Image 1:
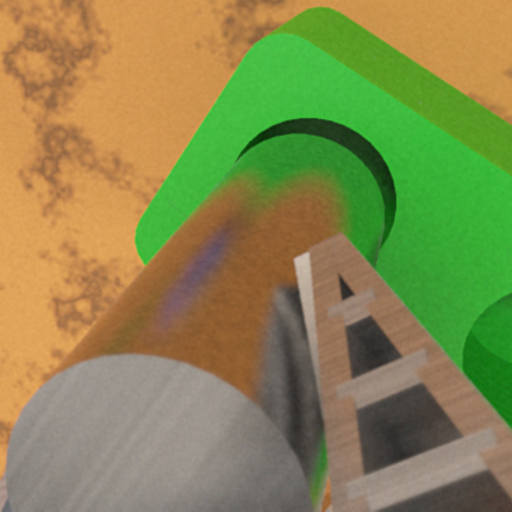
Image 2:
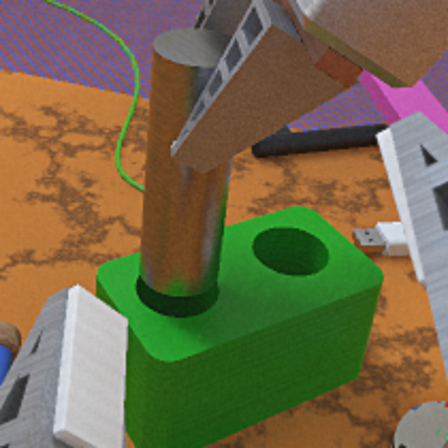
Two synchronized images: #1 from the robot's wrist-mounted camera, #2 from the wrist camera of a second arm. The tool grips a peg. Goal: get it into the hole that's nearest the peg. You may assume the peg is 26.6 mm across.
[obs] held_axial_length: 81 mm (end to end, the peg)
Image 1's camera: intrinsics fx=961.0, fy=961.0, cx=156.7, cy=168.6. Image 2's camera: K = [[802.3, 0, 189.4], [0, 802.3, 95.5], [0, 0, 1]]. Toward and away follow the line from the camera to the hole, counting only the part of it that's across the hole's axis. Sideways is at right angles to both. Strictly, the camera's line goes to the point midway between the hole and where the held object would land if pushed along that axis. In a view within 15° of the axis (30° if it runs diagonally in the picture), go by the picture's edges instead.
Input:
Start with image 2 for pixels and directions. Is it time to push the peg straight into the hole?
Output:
Yes. It's lined up and straight, so guide it straight in.
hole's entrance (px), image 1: (310, 200)
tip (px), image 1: (300, 214)
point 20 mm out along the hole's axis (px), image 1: (291, 238)
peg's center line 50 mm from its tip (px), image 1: (233, 345)
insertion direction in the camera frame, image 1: [0.29, -0.25, 0.92]
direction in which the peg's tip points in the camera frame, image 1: [0.29, -0.25, 0.92]
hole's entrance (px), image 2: (177, 287)
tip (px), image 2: (178, 269)
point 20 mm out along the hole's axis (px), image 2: (182, 240)
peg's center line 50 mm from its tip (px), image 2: (190, 139)
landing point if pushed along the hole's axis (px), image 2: (177, 288)
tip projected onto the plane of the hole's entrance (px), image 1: (307, 200)
